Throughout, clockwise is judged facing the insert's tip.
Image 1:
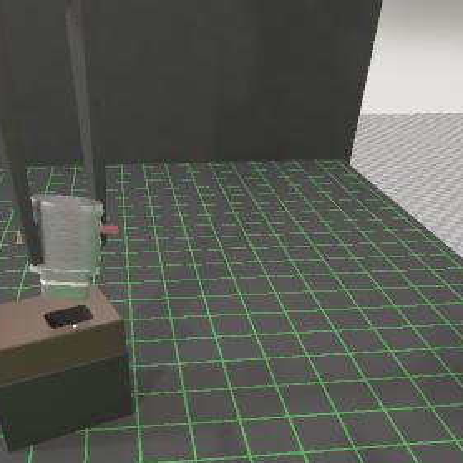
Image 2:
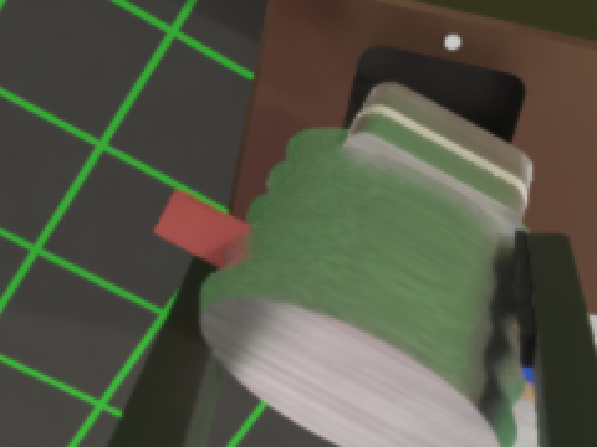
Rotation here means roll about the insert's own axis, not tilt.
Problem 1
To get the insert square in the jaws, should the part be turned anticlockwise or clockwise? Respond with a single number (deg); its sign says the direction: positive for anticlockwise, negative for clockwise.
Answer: -26
